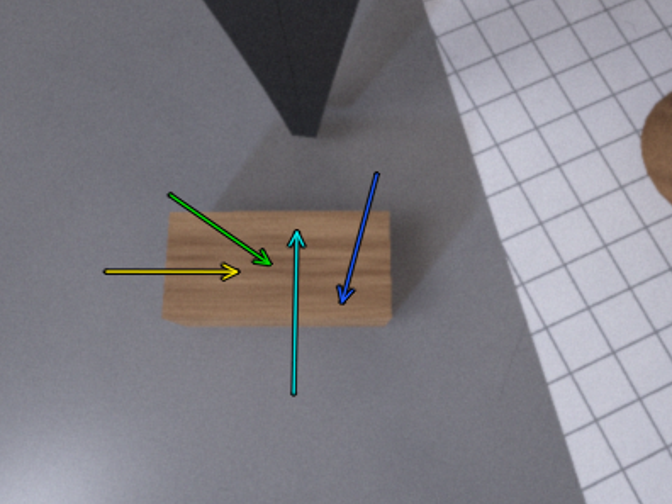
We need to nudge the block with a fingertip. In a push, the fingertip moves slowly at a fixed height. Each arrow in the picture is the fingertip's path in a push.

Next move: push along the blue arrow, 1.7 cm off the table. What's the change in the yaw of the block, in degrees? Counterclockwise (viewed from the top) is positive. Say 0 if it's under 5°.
-42
